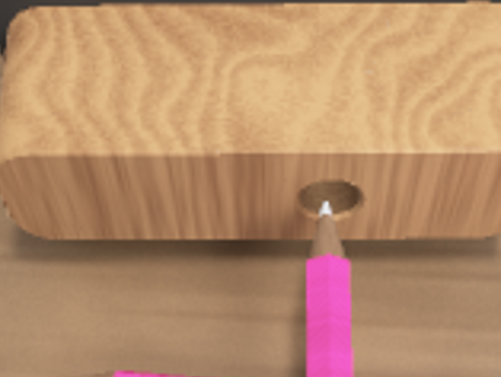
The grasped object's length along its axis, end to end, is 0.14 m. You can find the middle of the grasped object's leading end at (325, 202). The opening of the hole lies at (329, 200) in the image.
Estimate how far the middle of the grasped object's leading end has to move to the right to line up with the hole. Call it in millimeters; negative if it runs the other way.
1

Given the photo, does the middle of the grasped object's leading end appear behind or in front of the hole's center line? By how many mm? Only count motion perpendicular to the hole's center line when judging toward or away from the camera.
in front, 2 mm

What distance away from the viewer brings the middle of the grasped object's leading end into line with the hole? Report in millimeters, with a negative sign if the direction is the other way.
2
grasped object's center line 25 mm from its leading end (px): (328, 333)
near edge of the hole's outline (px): (329, 182)
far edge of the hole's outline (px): (330, 217)
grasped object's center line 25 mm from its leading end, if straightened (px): (328, 333)
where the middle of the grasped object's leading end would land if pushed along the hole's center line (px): (325, 194)
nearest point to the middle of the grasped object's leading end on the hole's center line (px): (330, 208)
